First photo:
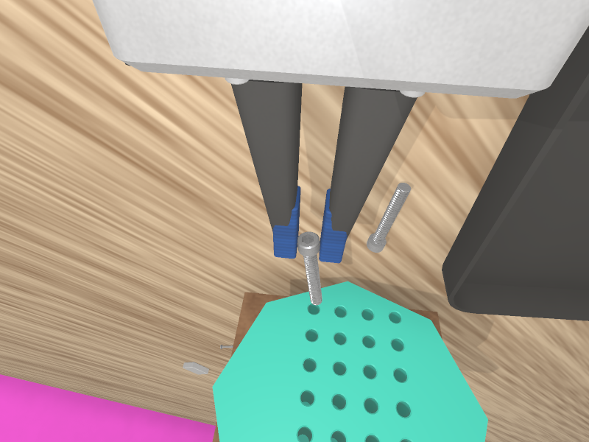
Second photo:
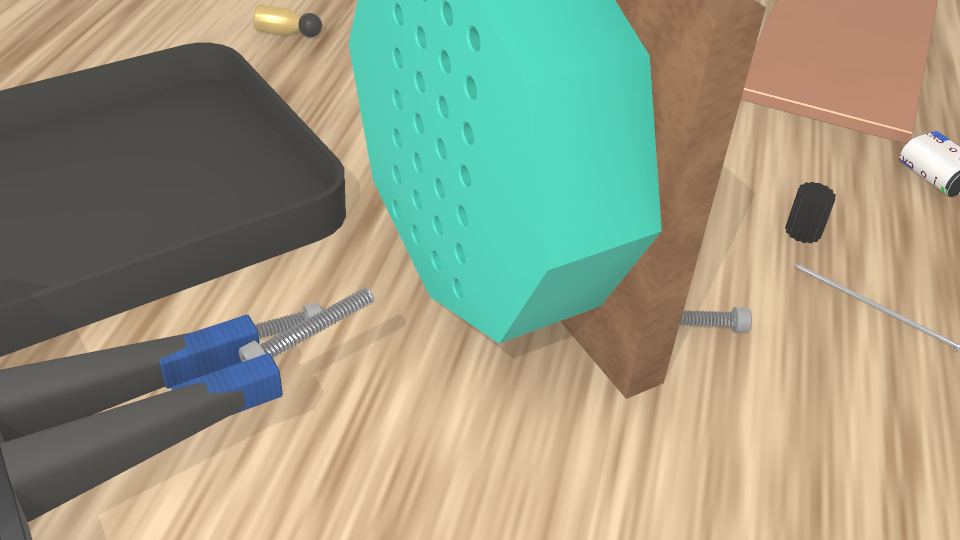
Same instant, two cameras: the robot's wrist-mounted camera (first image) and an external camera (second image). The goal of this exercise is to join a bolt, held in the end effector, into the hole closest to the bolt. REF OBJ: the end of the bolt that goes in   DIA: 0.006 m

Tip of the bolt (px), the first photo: [316, 300]
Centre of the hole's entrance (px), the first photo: [312, 334]
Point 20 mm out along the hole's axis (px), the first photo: [314, 320]
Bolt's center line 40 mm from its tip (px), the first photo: [309, 247]
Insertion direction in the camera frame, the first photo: [-0.02, 0.63, 0.77]
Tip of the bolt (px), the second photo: [369, 294]
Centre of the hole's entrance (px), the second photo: [459, 253]
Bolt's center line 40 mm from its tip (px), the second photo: [260, 354]
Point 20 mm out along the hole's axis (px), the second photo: [405, 271]
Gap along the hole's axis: 33.0 mm
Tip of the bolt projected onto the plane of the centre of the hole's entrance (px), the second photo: [459, 265]
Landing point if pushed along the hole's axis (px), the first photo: [312, 326]
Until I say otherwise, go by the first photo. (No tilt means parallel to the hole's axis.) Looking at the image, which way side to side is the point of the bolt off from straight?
Right
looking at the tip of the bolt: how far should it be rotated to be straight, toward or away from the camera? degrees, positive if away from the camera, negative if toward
+4.7°
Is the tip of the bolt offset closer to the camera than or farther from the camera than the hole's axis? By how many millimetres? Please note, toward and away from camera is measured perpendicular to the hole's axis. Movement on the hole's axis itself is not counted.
Farther, 5.1 mm
